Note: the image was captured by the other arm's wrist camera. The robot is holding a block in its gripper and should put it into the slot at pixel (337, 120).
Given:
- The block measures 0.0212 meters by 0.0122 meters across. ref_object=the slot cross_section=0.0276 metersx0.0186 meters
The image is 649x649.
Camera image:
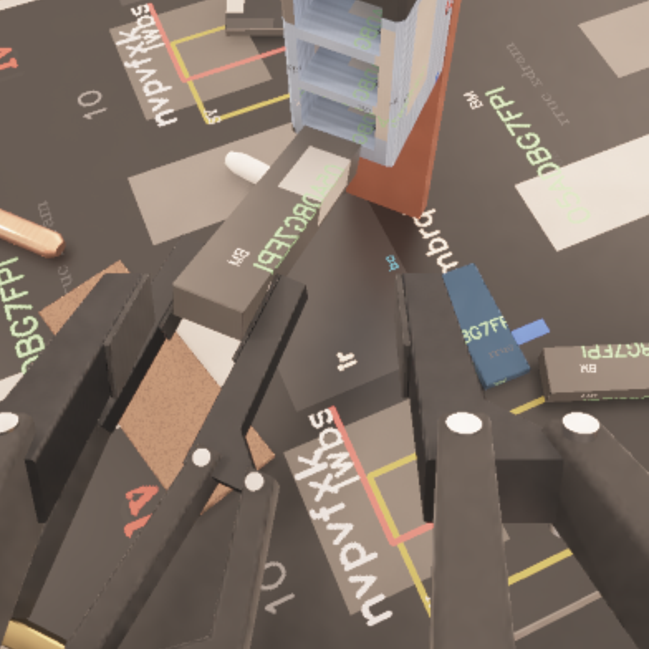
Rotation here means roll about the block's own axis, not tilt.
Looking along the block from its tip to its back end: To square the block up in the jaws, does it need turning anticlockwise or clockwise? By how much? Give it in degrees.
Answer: anticlockwise, 0.3°

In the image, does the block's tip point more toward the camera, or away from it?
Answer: away
